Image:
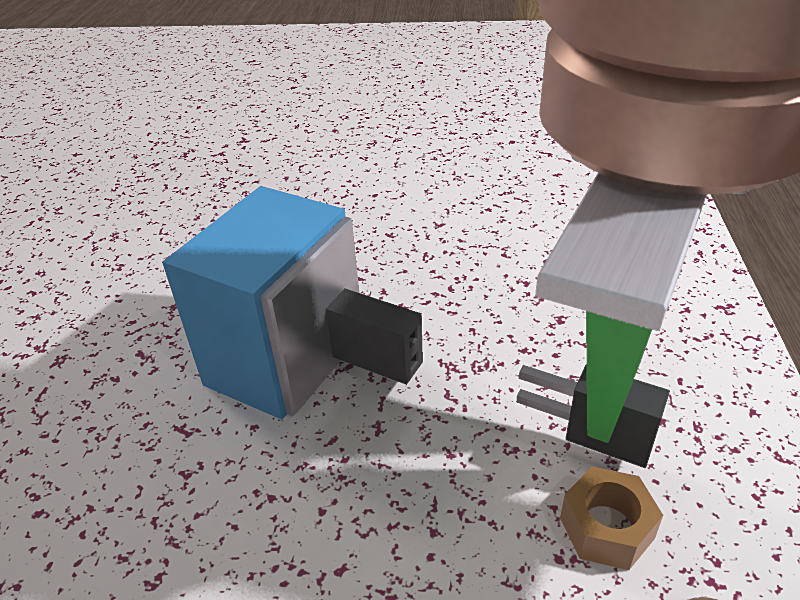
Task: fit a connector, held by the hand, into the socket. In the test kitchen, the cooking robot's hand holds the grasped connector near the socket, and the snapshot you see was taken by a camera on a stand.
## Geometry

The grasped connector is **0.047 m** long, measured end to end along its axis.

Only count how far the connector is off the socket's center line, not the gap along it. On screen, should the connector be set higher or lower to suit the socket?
lower
